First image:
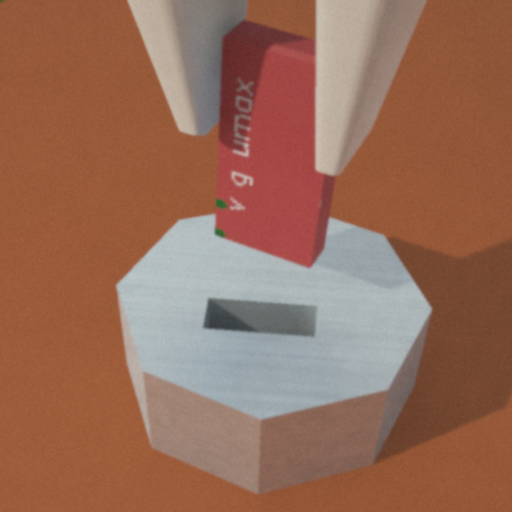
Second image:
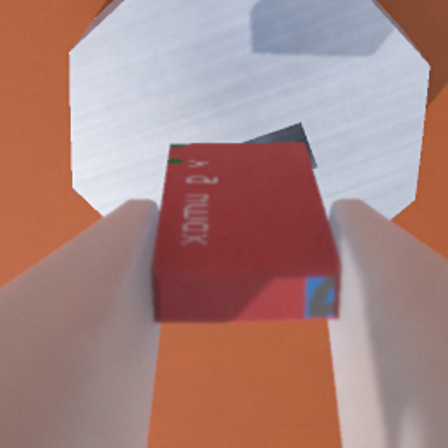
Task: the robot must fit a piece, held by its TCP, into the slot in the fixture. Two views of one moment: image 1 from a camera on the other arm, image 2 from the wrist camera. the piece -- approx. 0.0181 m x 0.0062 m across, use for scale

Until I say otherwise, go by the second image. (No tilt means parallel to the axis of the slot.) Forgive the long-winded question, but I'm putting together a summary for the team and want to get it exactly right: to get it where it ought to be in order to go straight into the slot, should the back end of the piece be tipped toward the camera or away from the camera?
Away
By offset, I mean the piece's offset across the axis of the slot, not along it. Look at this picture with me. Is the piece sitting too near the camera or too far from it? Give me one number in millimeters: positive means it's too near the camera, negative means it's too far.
+5.8 mm
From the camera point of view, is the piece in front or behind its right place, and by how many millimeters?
In front, 5.8 mm
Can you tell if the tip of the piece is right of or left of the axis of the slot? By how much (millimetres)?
Left, 1.5 mm
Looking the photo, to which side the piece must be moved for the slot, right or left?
Right
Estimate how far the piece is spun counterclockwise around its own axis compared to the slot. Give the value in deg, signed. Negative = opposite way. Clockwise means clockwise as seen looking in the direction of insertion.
-20
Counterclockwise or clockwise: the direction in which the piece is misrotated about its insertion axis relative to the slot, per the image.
clockwise
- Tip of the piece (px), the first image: (269, 245)
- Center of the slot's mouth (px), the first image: (260, 317)
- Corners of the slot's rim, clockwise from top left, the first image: (208, 297), (317, 305), (315, 337), (202, 328)
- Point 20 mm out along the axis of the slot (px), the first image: (263, 227)
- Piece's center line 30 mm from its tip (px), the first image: (285, 83)
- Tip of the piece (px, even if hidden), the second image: (237, 162)
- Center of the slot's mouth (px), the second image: (247, 166)
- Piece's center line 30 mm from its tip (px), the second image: (244, 267)
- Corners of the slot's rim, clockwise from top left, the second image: (177, 163), (300, 122), (318, 167), (196, 207)
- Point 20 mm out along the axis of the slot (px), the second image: (248, 228)
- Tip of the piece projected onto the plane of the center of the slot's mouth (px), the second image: (238, 131)
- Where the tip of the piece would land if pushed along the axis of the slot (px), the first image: (267, 294)
